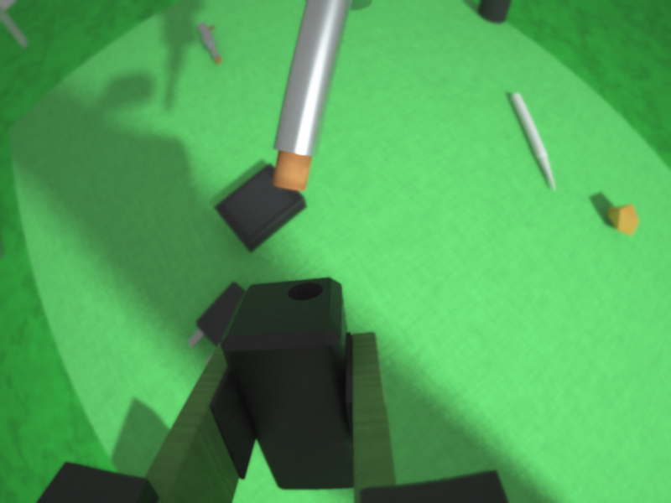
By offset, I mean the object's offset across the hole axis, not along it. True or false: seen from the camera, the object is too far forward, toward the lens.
False

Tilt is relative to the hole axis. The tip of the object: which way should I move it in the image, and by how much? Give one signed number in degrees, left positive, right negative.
-19°

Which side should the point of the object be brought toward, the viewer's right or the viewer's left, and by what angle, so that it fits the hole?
The viewer's right, 19°

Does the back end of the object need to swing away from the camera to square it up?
No
